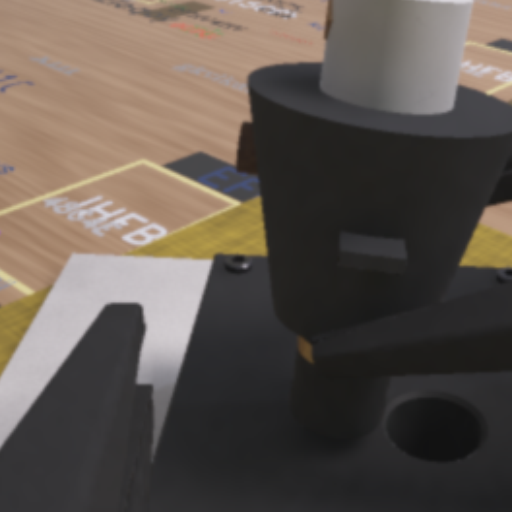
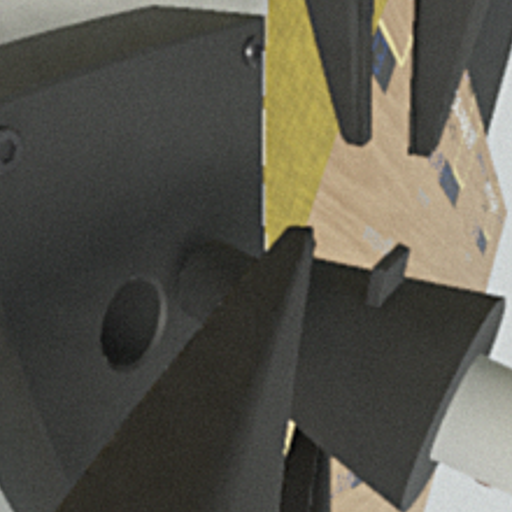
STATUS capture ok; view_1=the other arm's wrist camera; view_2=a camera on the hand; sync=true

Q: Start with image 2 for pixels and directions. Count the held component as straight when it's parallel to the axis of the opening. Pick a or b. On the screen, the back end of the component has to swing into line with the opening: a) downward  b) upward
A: b
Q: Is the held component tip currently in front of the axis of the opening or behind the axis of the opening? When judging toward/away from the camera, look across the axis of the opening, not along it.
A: behind
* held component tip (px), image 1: [336, 411]
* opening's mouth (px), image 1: [434, 424]
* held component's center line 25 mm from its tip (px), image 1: [360, 257]
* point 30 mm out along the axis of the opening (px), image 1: [455, 252]
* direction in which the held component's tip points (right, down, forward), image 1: [-0.14, 0.91, 0.38]
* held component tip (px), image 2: [201, 276]
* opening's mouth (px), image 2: [135, 324]
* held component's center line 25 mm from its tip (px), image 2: [323, 341]
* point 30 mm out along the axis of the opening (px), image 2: [300, 388]
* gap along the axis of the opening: 2.7 mm
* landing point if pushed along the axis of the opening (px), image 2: [189, 272]
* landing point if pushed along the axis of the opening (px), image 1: [335, 425]
